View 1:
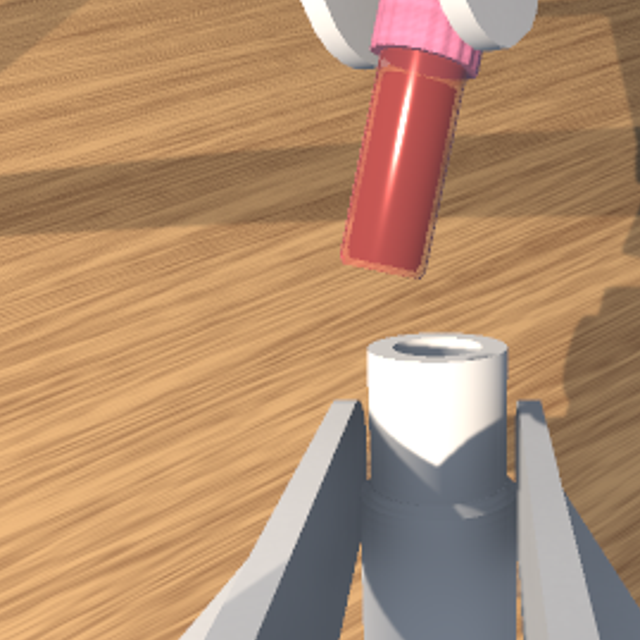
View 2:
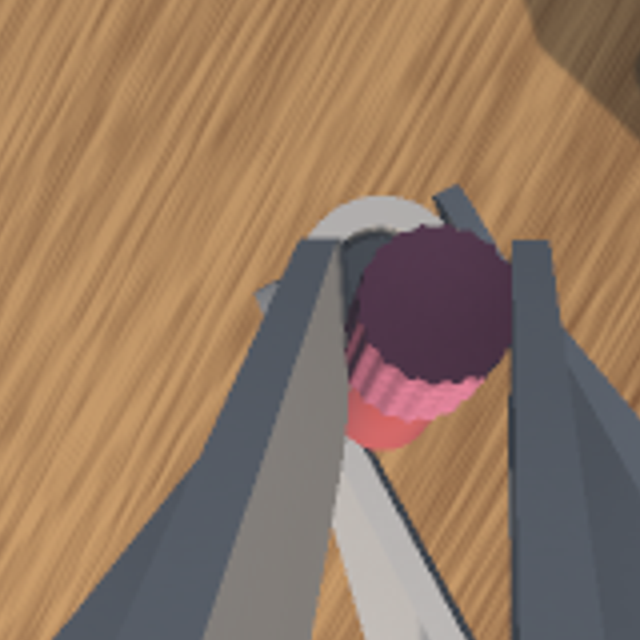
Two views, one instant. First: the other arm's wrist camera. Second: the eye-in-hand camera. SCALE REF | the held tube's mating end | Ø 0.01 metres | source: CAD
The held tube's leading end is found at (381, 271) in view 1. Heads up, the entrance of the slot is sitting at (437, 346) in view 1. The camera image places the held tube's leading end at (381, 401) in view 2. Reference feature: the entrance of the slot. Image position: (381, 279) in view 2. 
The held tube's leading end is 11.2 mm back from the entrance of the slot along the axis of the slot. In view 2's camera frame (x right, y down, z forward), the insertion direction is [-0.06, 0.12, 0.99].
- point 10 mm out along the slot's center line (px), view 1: (436, 269)
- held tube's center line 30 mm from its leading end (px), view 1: (434, 10)
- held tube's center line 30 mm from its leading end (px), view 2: (423, 331)
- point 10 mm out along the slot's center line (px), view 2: (380, 275)
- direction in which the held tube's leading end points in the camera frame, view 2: [-0.17, 0.34, 0.92]
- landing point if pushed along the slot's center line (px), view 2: (381, 397)
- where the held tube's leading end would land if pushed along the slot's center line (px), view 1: (383, 366)

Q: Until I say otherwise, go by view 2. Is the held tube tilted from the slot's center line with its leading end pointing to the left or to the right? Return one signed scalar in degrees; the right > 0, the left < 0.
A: -6.5

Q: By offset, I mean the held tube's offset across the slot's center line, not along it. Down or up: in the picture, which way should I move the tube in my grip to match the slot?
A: up

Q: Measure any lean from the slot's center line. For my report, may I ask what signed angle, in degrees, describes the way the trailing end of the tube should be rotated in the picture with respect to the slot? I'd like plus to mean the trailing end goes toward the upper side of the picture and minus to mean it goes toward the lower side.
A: -13.0°
